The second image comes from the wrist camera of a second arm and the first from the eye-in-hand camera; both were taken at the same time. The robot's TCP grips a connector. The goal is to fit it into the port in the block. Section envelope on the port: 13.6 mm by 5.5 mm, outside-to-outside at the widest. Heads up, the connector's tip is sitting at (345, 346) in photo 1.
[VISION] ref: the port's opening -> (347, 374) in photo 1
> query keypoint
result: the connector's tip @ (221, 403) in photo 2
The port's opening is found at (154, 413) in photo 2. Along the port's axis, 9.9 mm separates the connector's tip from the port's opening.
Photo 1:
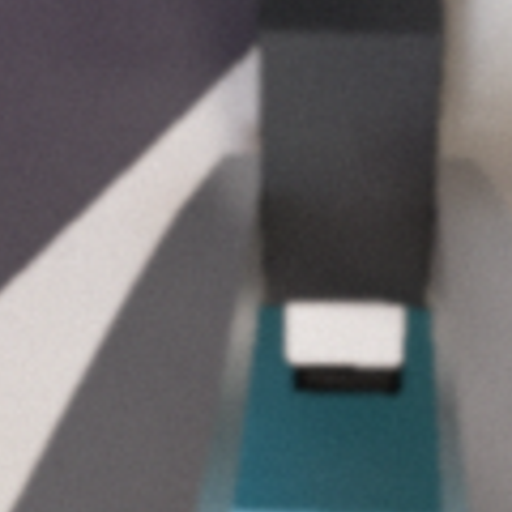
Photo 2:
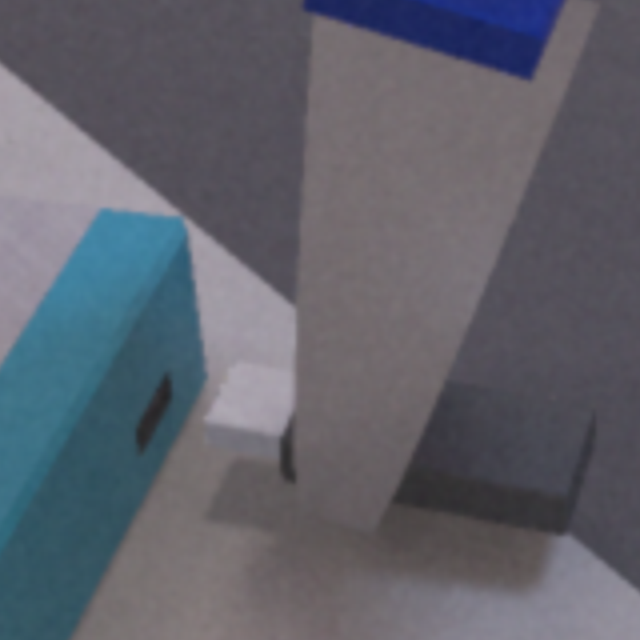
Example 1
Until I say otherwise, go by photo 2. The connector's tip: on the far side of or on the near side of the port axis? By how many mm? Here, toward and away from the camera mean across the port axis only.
Near side, 2 mm
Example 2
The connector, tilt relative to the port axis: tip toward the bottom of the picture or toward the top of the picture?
Up
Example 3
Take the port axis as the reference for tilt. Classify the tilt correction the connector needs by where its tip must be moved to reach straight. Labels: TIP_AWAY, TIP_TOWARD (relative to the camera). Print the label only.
TIP_AWAY
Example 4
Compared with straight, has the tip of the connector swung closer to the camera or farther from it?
closer
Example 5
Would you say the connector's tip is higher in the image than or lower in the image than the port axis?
Higher
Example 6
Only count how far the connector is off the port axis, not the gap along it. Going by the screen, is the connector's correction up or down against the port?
The correction is down on the screen.
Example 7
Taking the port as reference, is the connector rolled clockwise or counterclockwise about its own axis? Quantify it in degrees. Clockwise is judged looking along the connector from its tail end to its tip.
0°
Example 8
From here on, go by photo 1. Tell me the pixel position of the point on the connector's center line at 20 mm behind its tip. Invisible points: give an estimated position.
(347, 222)
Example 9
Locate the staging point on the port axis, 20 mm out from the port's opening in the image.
(350, 266)
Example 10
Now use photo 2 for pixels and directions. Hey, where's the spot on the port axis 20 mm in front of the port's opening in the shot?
(293, 433)
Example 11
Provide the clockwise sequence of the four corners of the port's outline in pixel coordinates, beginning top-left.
(169, 367), (173, 397), (139, 460), (134, 429)
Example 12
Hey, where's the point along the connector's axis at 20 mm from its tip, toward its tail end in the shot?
(363, 430)
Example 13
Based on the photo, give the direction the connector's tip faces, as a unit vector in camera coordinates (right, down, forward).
[-0.94, -0.14, 0.32]
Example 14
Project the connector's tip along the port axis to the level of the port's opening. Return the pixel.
(152, 393)
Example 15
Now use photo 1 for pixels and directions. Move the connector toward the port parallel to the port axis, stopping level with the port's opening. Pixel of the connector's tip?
(344, 398)
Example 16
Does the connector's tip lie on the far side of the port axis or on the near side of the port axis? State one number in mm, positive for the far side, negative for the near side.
-3
